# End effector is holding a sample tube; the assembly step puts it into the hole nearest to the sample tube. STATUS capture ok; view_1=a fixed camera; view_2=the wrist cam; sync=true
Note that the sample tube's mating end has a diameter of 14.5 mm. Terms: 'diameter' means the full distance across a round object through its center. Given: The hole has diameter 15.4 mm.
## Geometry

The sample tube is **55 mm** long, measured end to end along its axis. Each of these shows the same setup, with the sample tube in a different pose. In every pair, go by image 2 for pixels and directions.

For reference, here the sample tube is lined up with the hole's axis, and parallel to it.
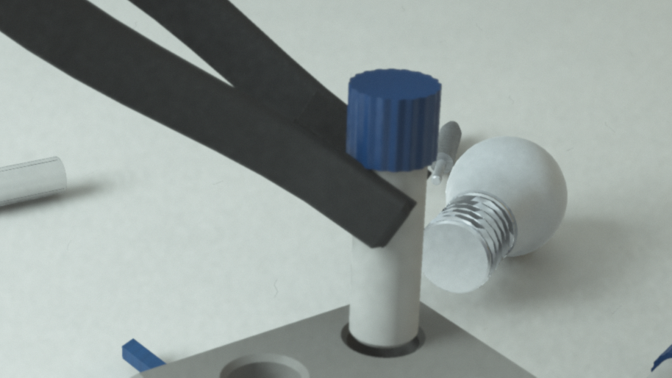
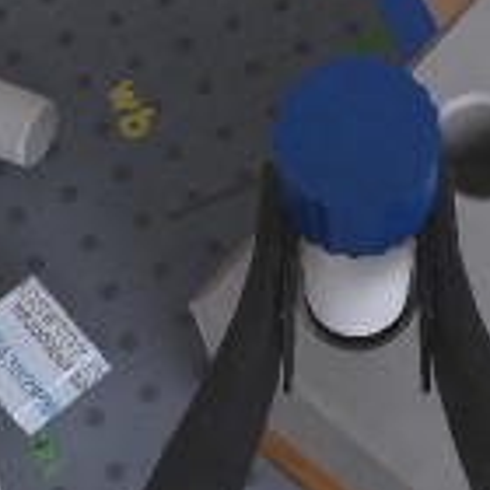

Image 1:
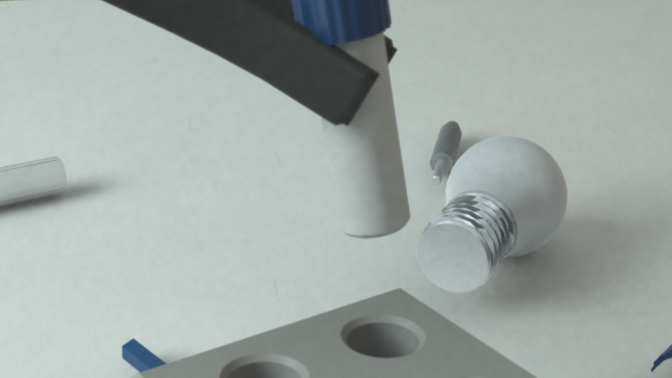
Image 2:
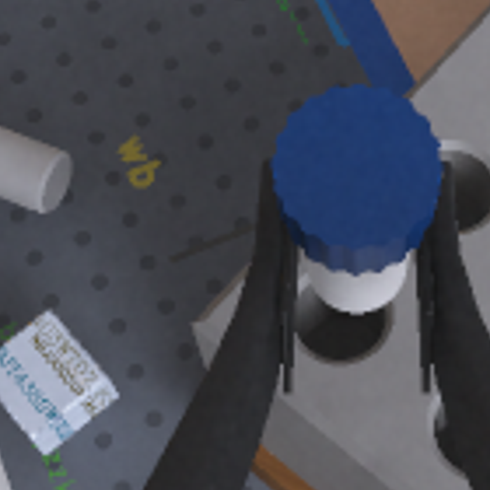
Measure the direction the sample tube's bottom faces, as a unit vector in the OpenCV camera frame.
[0.00, 0.22, 0.98]

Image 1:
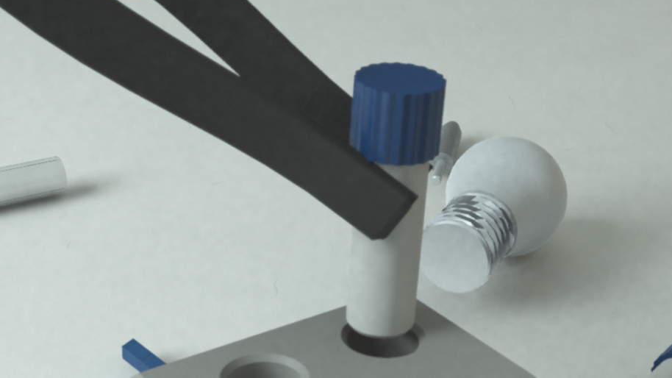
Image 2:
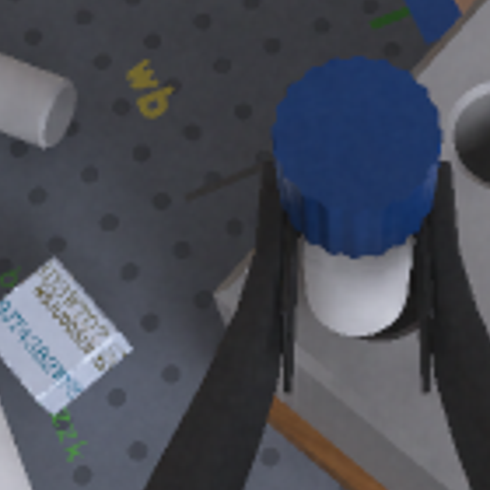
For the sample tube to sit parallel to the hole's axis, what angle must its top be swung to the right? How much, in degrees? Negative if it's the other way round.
0
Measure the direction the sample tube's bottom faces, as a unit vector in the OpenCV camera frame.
[0.00, 0.35, 0.94]
